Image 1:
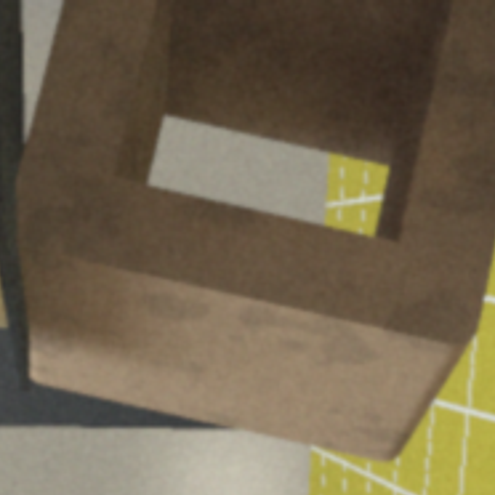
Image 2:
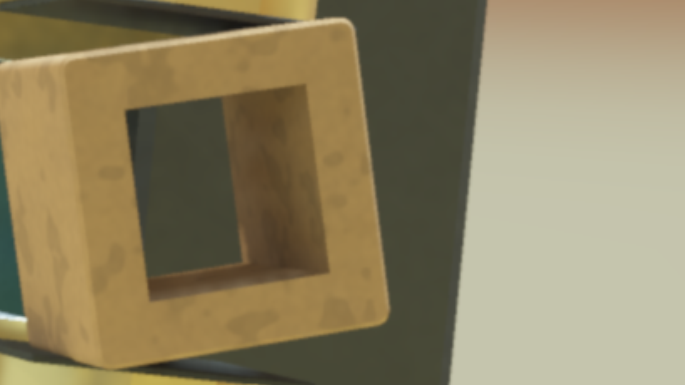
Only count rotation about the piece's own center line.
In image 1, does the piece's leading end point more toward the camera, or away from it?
away
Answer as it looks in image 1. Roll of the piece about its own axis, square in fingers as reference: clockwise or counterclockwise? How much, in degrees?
clockwise, 15°
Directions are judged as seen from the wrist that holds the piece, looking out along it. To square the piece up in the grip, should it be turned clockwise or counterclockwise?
counterclockwise
